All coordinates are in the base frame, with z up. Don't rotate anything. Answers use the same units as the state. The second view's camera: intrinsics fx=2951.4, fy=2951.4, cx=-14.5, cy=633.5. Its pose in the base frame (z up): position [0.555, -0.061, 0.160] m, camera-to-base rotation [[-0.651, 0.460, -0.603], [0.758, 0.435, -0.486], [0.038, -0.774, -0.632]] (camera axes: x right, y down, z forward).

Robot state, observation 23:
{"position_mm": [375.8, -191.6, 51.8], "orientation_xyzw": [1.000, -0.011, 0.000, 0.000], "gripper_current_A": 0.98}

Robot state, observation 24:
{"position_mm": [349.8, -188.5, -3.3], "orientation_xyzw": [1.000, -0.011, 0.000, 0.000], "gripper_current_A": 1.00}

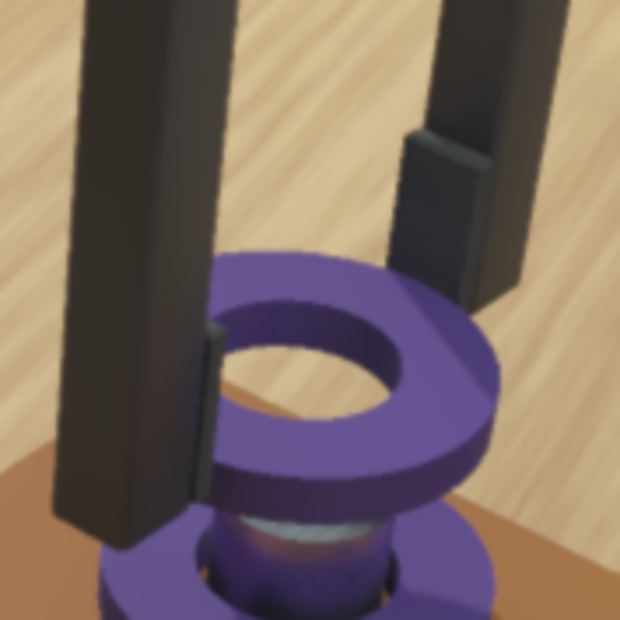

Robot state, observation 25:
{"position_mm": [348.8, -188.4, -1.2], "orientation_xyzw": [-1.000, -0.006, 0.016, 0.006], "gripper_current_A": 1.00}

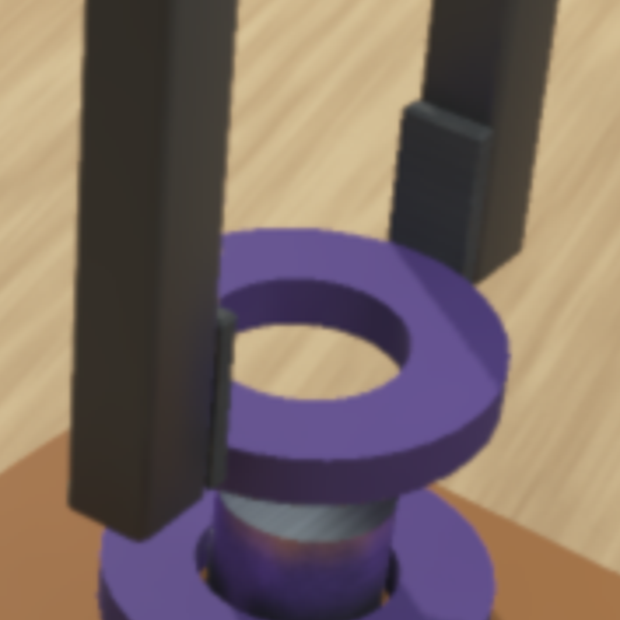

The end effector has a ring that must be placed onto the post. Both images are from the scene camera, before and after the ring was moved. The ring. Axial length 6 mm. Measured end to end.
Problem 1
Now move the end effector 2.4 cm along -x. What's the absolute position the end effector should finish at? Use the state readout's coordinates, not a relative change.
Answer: [324.8, -188.4, -1.2]
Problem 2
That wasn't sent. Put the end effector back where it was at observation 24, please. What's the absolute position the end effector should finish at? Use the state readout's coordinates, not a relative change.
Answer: [349.8, -188.5, -3.3]
